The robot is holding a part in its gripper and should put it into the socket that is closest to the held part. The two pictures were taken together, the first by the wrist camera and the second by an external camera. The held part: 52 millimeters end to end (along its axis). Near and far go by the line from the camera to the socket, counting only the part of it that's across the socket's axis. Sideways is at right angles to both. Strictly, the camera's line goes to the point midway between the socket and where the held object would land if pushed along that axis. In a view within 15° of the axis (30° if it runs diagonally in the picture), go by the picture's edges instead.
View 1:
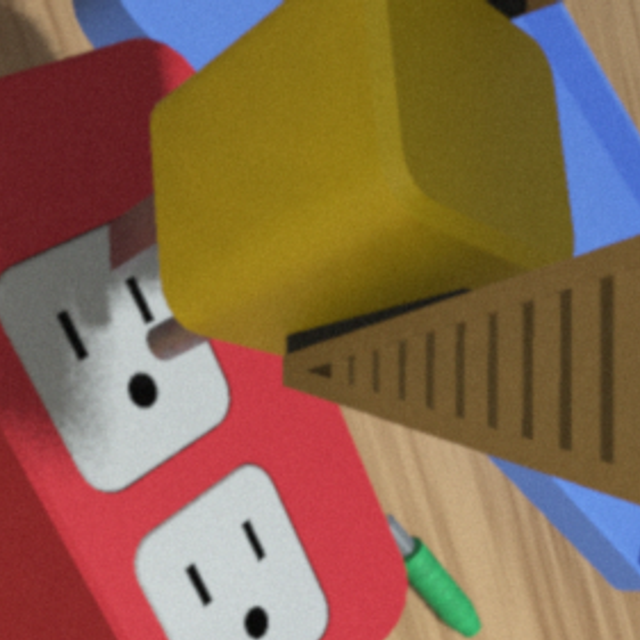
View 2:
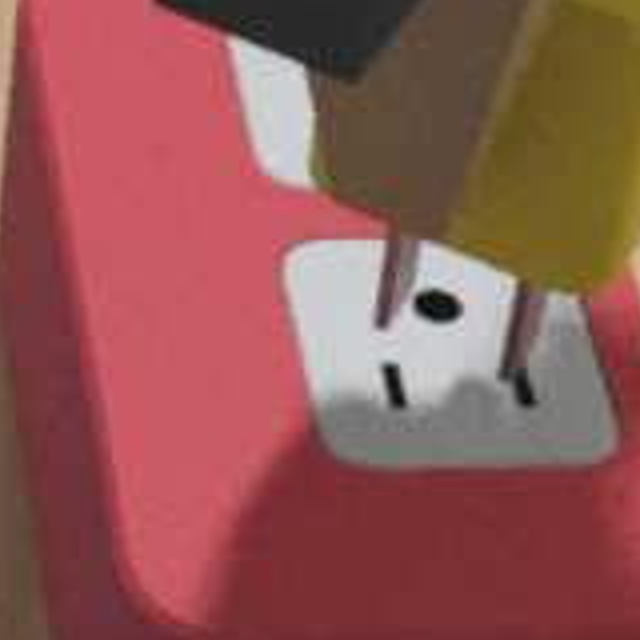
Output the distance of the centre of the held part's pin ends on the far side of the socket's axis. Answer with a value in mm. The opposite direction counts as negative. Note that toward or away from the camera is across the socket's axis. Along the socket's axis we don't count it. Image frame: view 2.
-4.8

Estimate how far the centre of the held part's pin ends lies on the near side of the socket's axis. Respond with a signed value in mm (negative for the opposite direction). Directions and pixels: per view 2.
4.8

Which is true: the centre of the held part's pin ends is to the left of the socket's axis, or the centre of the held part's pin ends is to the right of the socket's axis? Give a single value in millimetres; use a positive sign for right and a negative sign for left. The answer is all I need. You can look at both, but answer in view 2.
1.6

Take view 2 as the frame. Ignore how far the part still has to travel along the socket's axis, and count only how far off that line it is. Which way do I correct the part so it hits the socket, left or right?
left

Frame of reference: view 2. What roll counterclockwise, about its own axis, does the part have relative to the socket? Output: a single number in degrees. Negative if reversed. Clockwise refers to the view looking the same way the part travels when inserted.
-34

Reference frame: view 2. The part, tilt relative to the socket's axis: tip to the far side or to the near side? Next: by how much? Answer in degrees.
8° to the far side

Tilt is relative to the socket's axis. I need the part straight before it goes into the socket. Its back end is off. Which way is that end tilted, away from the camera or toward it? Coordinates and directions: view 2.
Toward the camera.

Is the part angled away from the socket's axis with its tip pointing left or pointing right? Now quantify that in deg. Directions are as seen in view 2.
2° right

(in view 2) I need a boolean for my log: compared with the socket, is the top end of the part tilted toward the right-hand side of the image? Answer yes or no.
no
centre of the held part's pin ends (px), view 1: [156, 301]
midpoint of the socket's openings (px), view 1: [124, 351]
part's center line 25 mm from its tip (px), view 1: [288, 224]
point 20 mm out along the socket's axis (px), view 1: [215, 324]
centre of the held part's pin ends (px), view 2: [477, 298]
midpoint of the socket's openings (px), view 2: [448, 347]
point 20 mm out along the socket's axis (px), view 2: [486, 189]
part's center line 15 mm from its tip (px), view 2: [497, 188]
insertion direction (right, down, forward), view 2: [-0.11, 0.61, 0.78]
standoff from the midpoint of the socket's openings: 11.0 mm
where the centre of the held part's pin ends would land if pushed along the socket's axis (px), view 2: [456, 383]
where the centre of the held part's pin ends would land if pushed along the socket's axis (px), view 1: [108, 317]

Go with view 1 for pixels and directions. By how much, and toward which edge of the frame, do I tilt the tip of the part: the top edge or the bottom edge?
7° toward the top edge

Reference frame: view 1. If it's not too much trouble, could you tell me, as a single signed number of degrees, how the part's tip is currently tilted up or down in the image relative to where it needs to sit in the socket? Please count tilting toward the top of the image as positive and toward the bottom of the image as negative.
-7°

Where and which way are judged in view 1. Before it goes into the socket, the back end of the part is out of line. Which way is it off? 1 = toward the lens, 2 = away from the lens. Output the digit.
2

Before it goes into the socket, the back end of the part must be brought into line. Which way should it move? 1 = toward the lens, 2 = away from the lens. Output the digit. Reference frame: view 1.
1
